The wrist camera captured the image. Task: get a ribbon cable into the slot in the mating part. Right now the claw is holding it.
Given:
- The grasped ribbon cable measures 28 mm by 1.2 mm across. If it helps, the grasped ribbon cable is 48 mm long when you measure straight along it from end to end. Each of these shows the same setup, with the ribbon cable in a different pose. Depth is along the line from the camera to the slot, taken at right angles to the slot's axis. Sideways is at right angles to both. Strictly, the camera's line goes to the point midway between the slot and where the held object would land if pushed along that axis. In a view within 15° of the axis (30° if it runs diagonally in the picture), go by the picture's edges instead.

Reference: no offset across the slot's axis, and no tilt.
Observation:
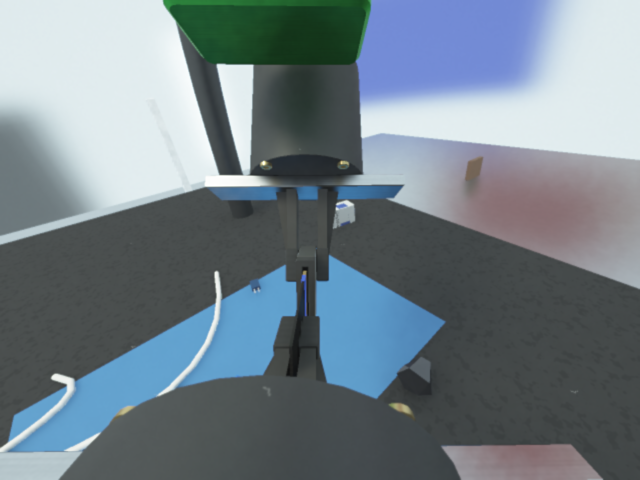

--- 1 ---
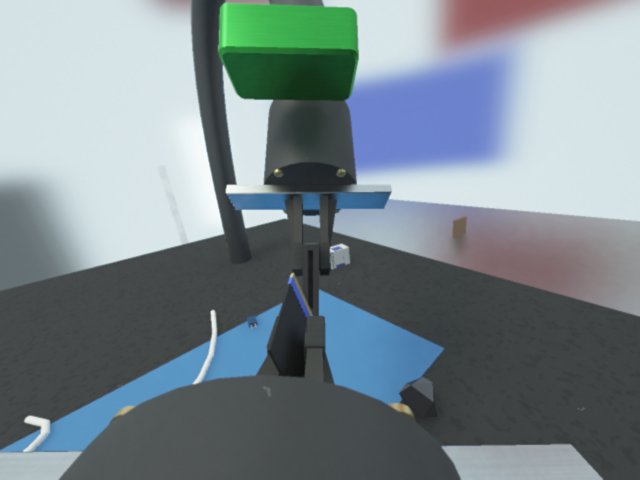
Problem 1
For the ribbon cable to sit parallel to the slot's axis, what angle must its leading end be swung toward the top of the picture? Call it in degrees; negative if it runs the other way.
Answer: -13
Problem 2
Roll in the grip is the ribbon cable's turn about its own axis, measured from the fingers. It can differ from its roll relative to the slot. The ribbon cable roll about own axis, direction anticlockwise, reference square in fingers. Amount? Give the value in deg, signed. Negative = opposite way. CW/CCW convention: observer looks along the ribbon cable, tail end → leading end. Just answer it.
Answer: 22
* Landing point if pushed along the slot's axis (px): (307, 293)
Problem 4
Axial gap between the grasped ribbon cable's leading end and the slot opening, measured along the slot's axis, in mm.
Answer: Unclear when looking along the axis: probably 12 to 26 mm. A look from the side would help.

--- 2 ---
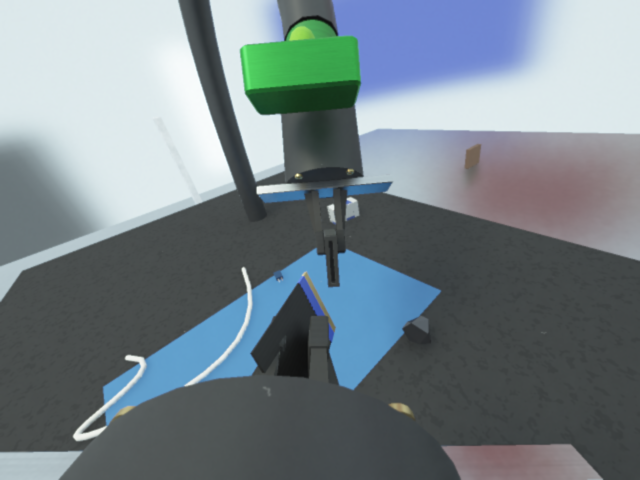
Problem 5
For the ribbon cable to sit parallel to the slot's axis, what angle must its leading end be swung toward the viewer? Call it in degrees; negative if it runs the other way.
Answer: -2
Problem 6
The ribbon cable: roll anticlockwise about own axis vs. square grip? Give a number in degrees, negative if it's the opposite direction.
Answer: 27
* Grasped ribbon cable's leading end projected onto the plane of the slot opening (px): (321, 256)
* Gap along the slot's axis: 61.0 mm

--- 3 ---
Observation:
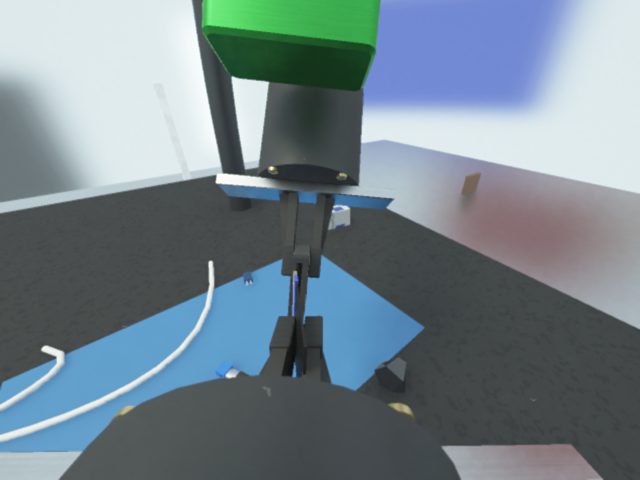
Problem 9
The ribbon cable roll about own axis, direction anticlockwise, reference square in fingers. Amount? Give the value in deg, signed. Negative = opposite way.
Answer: -3
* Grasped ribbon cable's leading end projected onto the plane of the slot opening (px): (298, 284)
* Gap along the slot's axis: 17.2 mm

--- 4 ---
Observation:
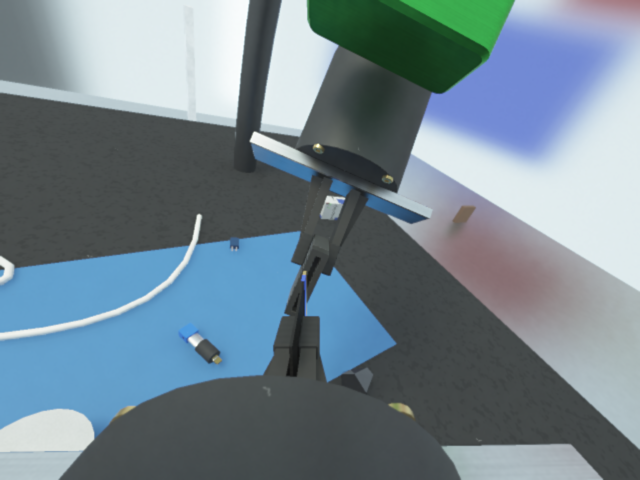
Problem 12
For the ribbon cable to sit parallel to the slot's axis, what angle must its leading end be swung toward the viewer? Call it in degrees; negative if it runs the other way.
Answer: 3
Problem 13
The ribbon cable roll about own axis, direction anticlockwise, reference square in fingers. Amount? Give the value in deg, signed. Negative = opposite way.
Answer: 0
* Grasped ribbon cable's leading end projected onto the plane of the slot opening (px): (306, 292)
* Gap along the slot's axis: 8.2 mm

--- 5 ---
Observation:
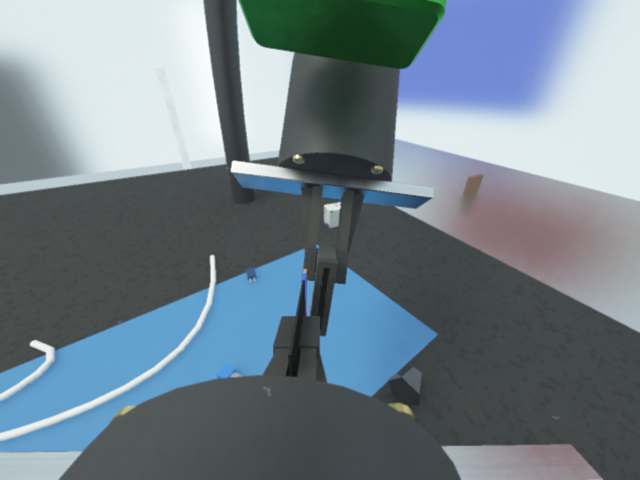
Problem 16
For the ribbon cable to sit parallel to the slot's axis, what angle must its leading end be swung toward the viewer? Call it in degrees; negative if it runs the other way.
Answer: -3
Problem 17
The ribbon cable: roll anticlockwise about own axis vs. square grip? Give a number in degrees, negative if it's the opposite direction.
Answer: 0
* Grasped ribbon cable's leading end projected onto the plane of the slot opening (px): (305, 298)
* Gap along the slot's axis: 0.8 mm

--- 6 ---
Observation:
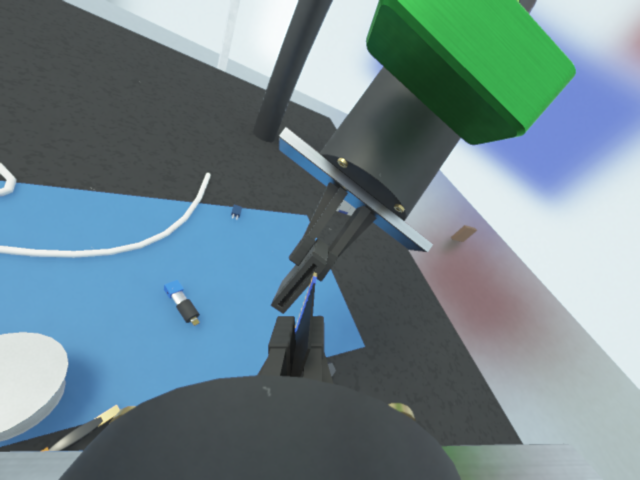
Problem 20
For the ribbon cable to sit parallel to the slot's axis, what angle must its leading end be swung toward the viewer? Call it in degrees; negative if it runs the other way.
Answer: 8
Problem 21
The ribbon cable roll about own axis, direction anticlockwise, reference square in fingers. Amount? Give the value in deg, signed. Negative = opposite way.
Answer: -18
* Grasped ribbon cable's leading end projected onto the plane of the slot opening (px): (309, 285)
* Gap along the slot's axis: 13.4 mm

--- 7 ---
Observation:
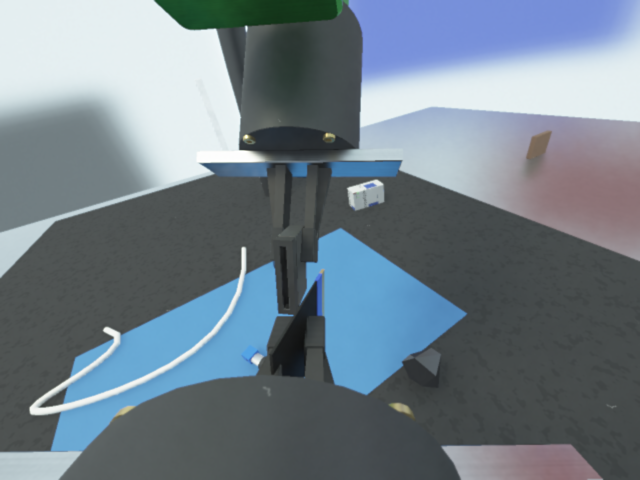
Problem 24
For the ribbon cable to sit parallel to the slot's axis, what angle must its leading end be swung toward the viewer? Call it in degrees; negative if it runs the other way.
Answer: -2
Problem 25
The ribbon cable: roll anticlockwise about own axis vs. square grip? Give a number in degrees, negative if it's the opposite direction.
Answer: 0
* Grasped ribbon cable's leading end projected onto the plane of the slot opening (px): (323, 297)
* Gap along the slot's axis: 1.7 mm
